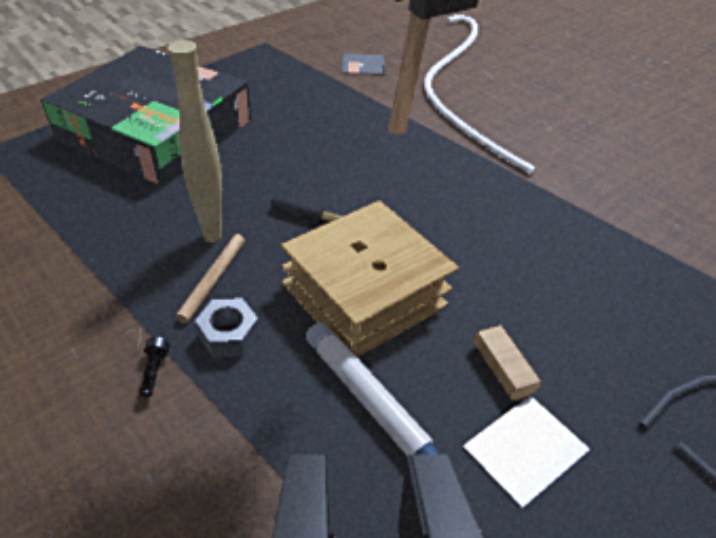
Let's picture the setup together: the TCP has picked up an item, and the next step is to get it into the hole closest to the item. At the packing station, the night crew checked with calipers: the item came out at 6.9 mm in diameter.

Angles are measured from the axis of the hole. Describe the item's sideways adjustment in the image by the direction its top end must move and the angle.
Left, 3°
